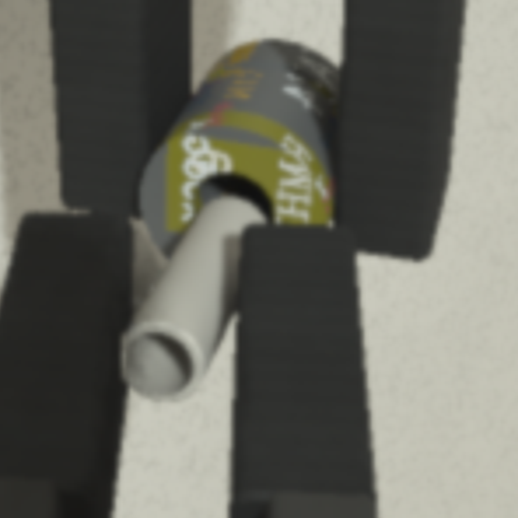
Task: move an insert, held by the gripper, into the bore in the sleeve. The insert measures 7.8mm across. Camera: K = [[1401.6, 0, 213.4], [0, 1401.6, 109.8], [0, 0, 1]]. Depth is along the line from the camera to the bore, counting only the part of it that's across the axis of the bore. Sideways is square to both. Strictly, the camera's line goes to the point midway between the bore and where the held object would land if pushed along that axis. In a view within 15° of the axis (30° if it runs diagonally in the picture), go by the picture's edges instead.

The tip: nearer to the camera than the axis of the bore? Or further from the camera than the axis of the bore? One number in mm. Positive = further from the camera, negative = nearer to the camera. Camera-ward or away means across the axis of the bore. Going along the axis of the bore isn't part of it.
2
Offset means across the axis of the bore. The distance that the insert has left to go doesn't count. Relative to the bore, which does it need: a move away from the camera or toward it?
toward
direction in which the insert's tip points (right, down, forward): [0.24, -0.33, 0.91]
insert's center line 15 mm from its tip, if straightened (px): (191, 315)
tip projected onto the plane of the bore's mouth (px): (233, 230)
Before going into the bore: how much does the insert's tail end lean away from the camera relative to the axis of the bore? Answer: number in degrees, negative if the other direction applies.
-6.4
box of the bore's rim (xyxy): [190, 174, 272, 248]
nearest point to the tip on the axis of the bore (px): (229, 214)
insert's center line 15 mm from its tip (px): (194, 300)
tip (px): (231, 233)
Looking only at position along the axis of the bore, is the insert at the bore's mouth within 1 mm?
yes
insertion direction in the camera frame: [0.26, -0.43, 0.86]
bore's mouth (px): (231, 212)
